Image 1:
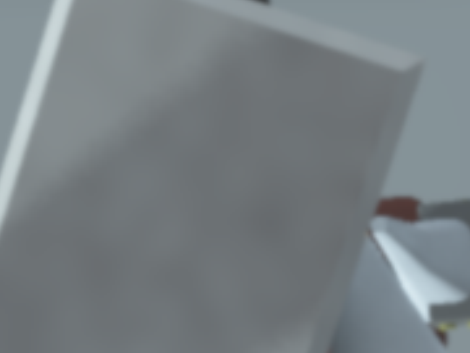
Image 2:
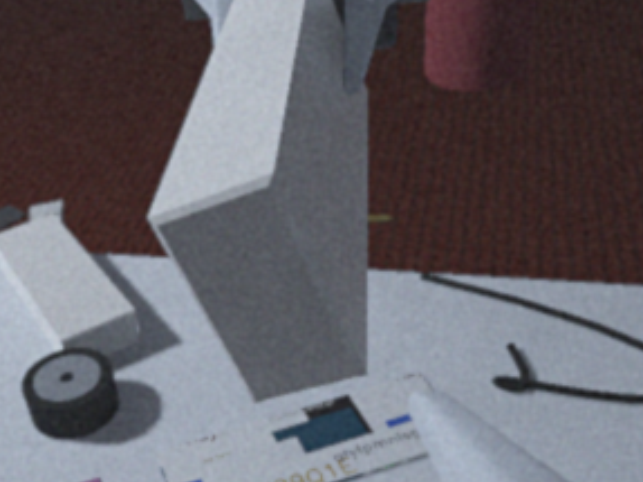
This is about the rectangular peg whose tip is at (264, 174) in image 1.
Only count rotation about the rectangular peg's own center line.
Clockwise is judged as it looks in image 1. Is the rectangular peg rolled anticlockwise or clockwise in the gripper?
Clockwise
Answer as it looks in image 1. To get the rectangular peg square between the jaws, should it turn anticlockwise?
Yes
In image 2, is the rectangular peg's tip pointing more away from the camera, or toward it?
Toward
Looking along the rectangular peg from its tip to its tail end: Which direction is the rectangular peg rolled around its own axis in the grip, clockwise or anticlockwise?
Anticlockwise
